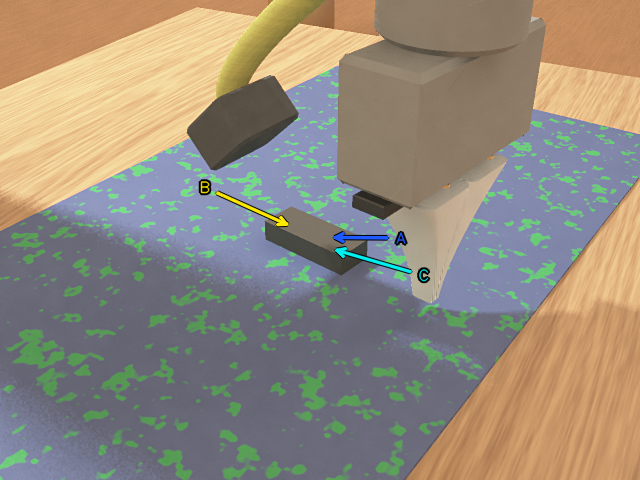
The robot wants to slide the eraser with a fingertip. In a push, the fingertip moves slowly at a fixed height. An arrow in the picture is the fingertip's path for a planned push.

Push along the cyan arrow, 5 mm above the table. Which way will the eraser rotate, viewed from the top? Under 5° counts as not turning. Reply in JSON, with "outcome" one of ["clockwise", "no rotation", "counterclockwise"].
{"outcome": "no rotation"}
